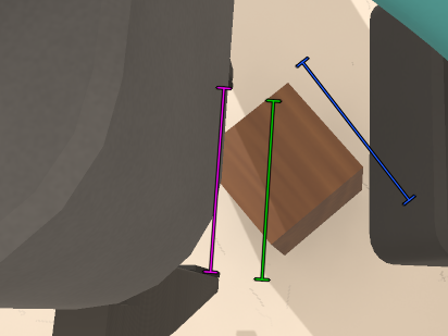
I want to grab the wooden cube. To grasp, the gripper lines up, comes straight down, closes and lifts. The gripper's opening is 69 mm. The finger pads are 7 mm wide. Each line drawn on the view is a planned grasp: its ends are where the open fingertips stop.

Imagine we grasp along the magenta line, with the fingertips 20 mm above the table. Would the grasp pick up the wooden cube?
No
